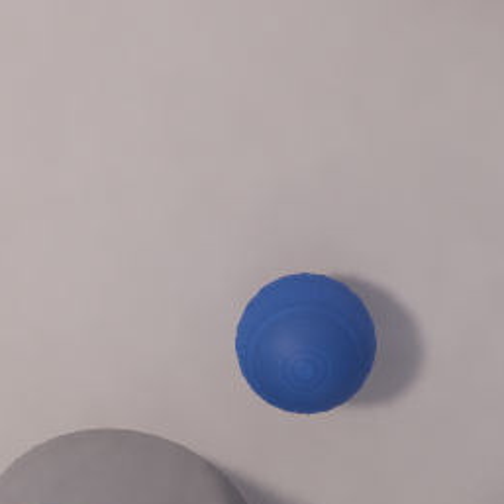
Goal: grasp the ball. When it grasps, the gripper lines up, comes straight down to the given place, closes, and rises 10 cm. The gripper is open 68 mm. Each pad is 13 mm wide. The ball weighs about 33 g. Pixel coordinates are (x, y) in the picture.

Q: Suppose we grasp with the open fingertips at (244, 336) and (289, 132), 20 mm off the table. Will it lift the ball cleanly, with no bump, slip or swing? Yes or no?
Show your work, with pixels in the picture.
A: Way in: a finger hits the ball at (257, 363).
Answer: No
